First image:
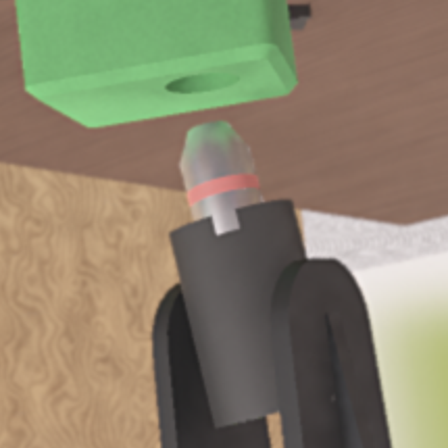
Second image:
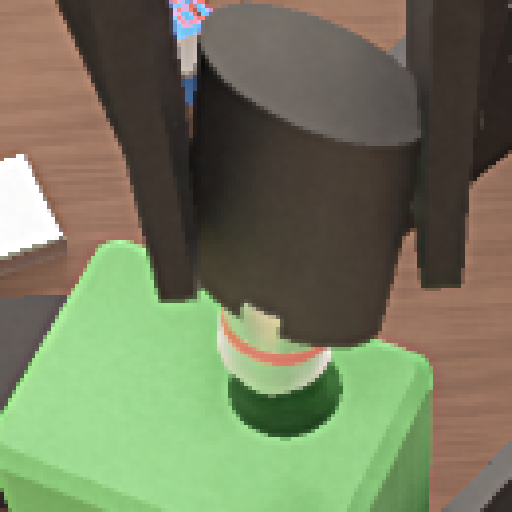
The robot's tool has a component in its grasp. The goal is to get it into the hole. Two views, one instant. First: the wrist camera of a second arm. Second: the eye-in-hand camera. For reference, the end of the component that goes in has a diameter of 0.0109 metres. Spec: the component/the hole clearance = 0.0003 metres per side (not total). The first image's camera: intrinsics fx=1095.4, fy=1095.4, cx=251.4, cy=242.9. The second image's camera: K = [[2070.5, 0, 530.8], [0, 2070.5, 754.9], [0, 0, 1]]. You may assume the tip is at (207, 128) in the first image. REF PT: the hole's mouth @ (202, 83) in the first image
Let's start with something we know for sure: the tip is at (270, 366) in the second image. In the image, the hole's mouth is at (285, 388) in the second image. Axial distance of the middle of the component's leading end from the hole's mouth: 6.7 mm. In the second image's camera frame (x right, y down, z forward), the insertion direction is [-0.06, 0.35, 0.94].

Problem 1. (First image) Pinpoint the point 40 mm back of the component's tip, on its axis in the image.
(272, 385)

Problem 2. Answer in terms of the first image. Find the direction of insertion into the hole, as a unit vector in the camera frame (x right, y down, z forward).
[-0.13, -0.99, 0.09]

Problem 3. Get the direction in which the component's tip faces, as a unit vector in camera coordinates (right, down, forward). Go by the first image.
[-0.24, -0.95, 0.17]

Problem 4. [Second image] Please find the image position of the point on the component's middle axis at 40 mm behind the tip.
(311, 106)

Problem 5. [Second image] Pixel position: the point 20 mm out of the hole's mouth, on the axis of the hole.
(273, 277)

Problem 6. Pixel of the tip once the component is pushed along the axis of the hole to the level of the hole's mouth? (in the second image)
(274, 401)

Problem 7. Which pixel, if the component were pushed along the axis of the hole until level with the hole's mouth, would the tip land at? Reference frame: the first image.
(202, 86)

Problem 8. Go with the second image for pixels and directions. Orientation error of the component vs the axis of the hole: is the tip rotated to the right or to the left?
Left

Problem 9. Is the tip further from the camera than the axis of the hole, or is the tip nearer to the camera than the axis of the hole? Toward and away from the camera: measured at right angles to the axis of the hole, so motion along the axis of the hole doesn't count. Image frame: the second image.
Nearer

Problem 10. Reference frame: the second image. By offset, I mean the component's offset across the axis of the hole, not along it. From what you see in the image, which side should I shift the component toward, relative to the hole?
The right

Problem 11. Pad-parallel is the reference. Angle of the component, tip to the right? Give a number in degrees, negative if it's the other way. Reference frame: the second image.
-8.0
